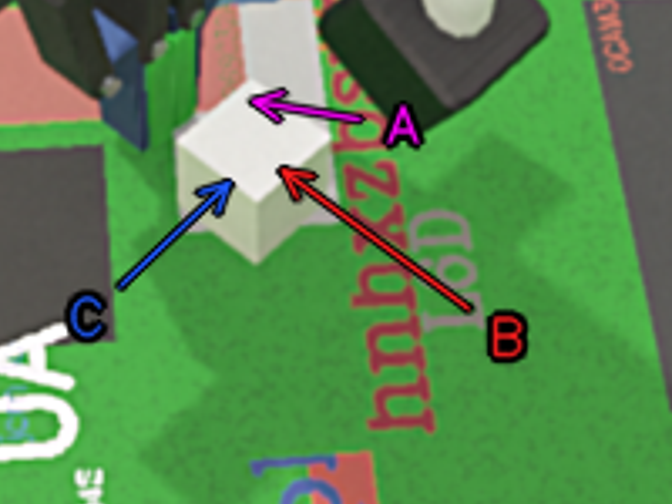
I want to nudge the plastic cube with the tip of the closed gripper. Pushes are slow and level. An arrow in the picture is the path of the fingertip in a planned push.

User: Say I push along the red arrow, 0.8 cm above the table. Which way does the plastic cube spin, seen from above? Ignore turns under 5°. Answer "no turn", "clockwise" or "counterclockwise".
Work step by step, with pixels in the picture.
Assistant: The push goes from (468, 308) to (283, 171).
In the picture, it goes mostly left.
The center of mass is at (253, 171). Projected to the push's height, it's at (253, 181).
The push's line passes above the center of mass.
Pushing left, above the center of mass, turns it counterclockwise.
Answer: counterclockwise
